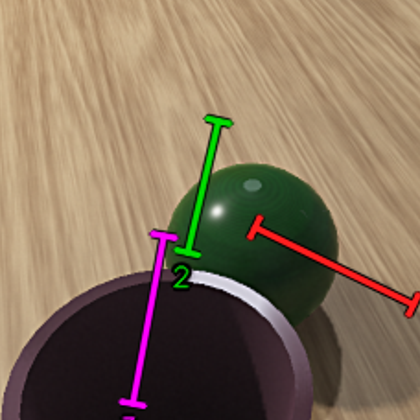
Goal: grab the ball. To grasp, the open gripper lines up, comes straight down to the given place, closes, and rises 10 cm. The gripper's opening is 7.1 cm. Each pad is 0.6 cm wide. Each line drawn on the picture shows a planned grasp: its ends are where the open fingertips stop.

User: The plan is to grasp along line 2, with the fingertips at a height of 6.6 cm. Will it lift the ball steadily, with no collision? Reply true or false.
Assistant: false
